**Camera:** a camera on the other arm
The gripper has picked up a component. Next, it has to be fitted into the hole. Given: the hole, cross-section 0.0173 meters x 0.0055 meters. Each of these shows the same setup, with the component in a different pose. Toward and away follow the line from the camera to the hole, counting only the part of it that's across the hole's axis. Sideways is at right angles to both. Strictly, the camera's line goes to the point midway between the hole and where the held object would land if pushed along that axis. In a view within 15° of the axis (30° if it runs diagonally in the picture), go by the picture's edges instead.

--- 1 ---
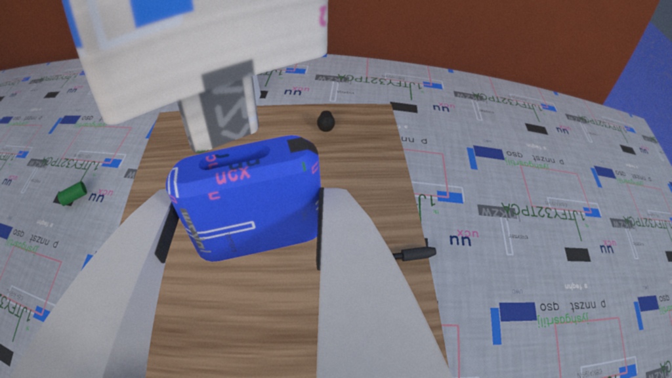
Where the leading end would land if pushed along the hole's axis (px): x=234, y=169
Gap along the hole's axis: 8.5 mm

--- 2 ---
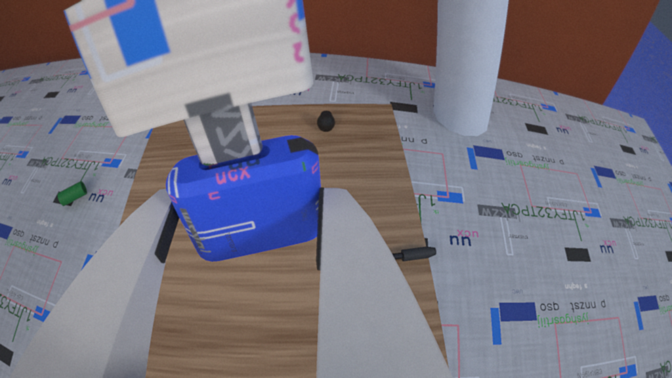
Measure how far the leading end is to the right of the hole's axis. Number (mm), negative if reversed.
-0.4
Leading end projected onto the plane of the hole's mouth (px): x=232, y=157
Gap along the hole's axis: 0.6 mm

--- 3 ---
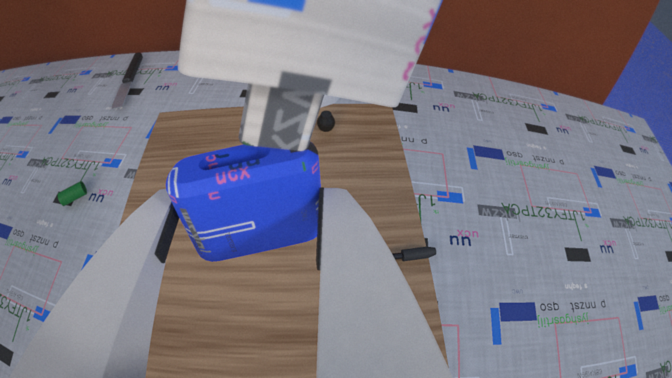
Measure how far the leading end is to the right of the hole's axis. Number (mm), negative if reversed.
9.3
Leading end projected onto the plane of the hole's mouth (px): x=276, y=162
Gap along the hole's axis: 5.1 mm

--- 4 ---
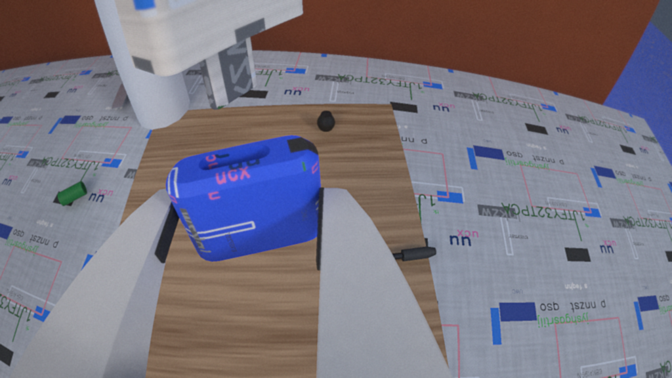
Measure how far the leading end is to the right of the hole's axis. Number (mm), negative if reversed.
3.6
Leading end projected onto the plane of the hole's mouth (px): x=240, y=125
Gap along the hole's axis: 8.9 mm
